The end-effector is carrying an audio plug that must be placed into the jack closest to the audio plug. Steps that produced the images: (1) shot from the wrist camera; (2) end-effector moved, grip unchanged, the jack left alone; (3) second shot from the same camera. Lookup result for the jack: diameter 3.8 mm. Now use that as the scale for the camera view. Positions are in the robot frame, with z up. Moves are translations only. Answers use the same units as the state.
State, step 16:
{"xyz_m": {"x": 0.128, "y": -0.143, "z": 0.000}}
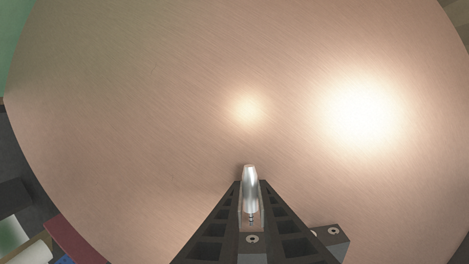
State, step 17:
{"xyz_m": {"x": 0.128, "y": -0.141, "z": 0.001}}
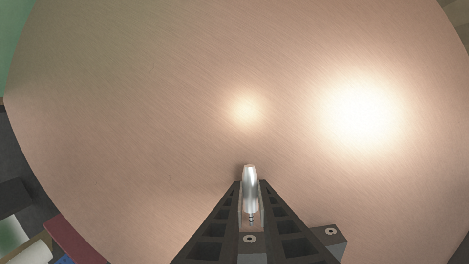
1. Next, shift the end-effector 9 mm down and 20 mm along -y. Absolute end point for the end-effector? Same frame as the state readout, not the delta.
{"x": 0.128, "y": -0.161, "z": -0.008}

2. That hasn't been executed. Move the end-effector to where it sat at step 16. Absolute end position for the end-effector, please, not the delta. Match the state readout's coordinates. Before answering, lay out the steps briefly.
Now at {"x": 0.128, "y": -0.141, "z": 0.001}
Move by {"x": 0.000, "y": -0.002, "z": -0.001}
x: 0.128 + 0.000 = 0.128
y: -0.141 - 0.002 = -0.143
z: 0.001 - 0.001 = 0.000
So: {"x": 0.128, "y": -0.143, "z": 0.000}
